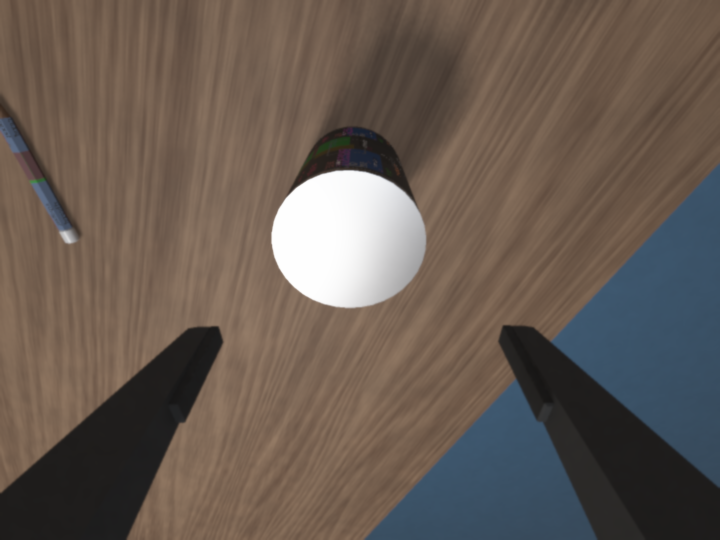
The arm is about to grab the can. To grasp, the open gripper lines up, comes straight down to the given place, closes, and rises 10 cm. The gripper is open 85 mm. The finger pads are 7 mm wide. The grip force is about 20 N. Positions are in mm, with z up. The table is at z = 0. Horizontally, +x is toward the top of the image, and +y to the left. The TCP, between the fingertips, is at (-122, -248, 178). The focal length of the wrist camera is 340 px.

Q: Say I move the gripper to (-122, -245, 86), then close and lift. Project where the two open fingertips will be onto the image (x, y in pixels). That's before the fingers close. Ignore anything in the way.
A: (274, 215) and (433, 214)

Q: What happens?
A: It's held firmly, and lifts cleanly.

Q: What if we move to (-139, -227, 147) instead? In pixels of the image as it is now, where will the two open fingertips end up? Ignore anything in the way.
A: (205, 313) and (412, 312)

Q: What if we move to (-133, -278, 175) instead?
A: (322, 354) and (581, 353)

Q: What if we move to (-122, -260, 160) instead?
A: (272, 299) and (516, 298)
